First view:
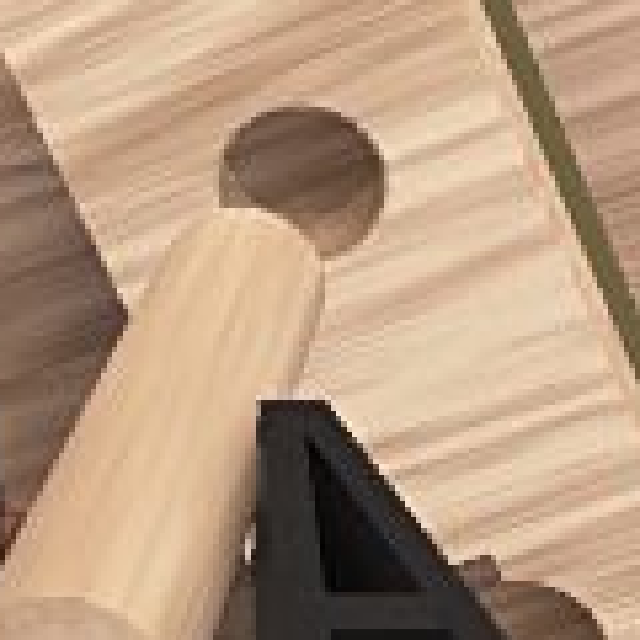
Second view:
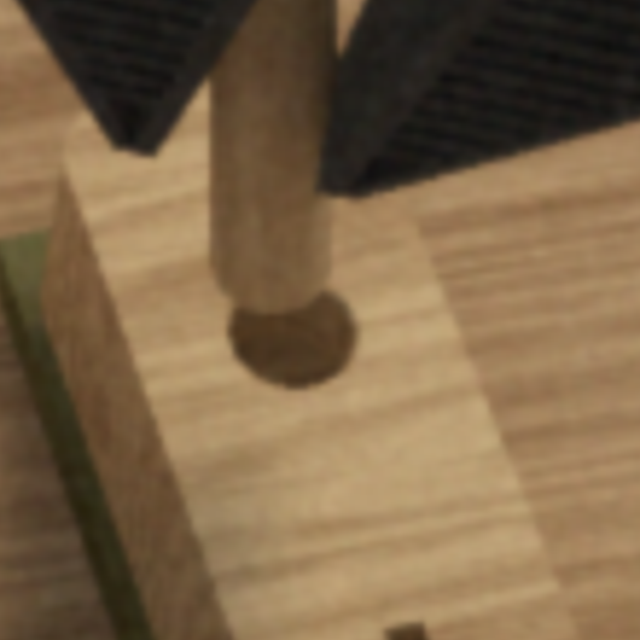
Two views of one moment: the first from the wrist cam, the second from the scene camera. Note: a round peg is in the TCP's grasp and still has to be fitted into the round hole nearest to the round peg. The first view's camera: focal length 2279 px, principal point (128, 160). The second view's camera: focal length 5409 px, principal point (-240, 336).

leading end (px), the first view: (242, 284)
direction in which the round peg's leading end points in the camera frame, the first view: [0.21, -0.34, 0.92]
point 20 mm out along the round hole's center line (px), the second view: (321, 212)
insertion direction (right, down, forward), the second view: [-0.05, 0.53, 0.85]
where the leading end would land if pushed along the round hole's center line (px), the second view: (253, 341)
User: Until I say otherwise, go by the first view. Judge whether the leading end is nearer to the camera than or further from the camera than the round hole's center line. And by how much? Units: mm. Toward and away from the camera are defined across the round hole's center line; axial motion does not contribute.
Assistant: further, 2 mm
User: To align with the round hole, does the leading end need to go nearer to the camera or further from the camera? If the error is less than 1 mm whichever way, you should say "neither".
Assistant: nearer
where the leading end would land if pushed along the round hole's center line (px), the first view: (251, 210)
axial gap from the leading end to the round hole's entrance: 13 mm
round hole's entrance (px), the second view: (292, 332)
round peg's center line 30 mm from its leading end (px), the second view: (272, 67)
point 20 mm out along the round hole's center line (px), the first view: (294, 305)
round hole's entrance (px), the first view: (300, 190)
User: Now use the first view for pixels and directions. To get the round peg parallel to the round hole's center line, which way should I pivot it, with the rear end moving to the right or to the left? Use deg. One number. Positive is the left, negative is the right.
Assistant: -7
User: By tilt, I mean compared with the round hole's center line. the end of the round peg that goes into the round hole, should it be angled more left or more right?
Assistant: left
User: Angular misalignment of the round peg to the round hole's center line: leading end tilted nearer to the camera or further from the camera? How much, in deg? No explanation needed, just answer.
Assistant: nearer, 1°
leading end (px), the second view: (271, 263)
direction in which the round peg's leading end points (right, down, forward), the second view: [0.08, 0.54, 0.84]
